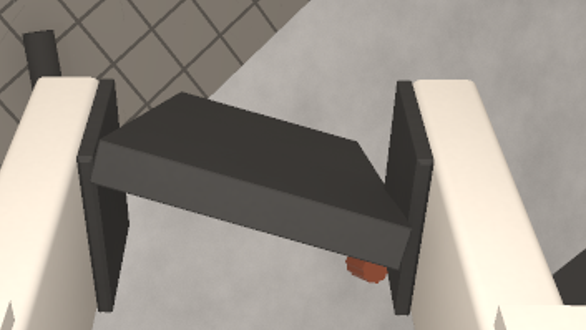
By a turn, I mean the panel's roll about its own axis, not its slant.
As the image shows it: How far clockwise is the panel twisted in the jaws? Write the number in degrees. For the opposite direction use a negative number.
15
